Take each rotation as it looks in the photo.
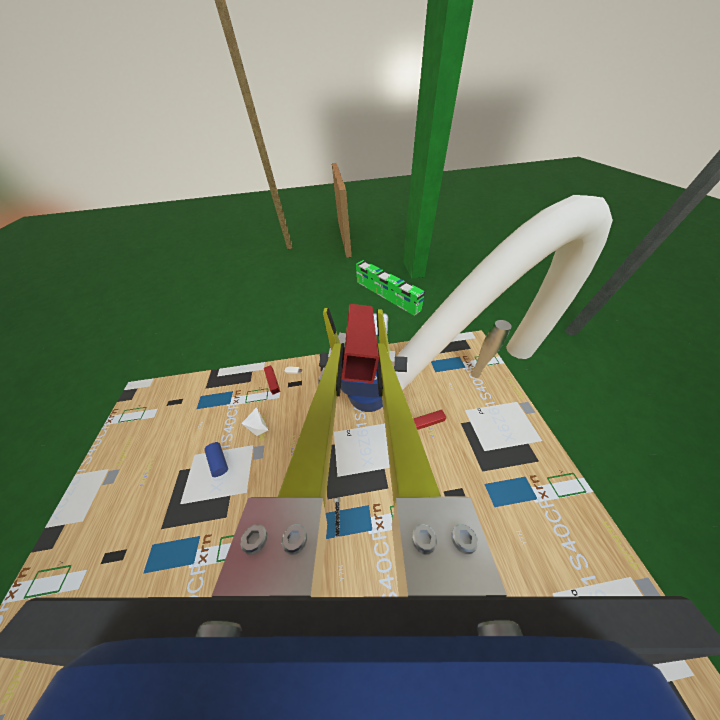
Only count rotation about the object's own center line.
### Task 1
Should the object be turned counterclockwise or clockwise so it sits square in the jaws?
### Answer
Counterclockwise
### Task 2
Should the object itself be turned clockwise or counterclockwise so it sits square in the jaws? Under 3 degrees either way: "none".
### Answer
Counterclockwise
